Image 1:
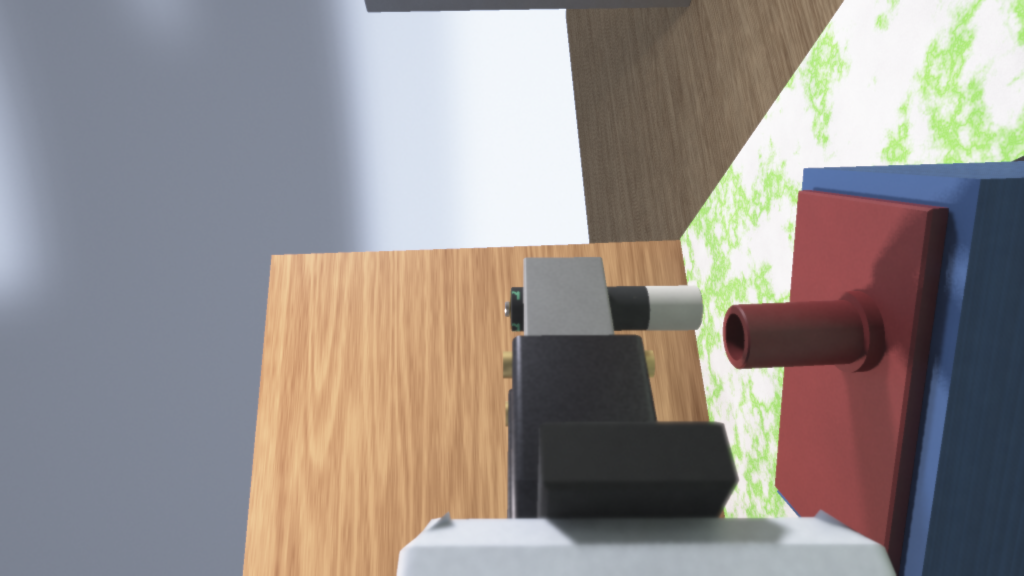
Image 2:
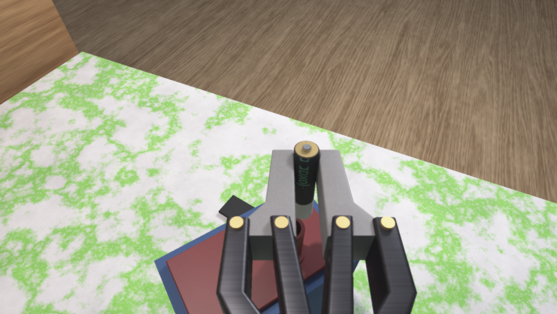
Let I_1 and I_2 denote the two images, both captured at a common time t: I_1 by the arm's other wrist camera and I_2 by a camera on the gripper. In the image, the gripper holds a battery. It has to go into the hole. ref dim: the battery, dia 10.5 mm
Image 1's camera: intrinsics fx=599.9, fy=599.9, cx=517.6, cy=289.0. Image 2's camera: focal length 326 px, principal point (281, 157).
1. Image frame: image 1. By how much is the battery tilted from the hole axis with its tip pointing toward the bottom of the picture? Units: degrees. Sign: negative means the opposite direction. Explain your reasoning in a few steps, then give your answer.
Tip at (697, 307)
30 mm back along its center line: (569, 308)
If it were straight, that would be at (570, 313)
The difference has a component of 4.7 px toward the top of the picture
At about 4.27 px/mm, that's 4.7 / 4.27 = 1.1 mm
Its back end leans asin(1.1 / 30) = 2° that way, so its tip points toward the bottom of the picture
Answer: 2
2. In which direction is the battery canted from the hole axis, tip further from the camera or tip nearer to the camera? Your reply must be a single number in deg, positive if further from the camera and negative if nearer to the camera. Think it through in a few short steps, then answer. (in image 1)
Tip at (697, 307)
30 mm back along its center line: (569, 308)
If it were straight, that would be at (570, 313)
The difference has a component of 1.0 px further from the camera
At about 0.59 px/mm, that's 1.0 / 0.59 = 1.7 mm
Its back end leans asin(1.7 / 30) = 3° that way, so its tip points nearer to the camera
Answer: -3
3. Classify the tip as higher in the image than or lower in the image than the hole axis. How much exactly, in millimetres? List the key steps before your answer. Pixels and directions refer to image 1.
Tip at (697, 307), hole at (734, 336)
Gap along the axis ≈ 9.0 mm
Pushed straight in, it lands at (734, 306)
Its miss has a component of 30.5 px toward the top of the picture
Scale that way ≈ 4.23 px/mm
Offset = 30.5 / 4.23 = 7.2 mm
Answer: 7.2 mm higher
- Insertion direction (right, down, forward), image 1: [1.00, -0.04, 0.05]
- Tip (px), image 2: (301, 211)
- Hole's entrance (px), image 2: (290, 227)
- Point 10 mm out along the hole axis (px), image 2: (291, 218)
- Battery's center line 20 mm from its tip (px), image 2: (303, 186)
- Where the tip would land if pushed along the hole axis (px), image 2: (300, 219)
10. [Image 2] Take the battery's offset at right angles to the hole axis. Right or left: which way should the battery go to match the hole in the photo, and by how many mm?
Left, 4.9 mm
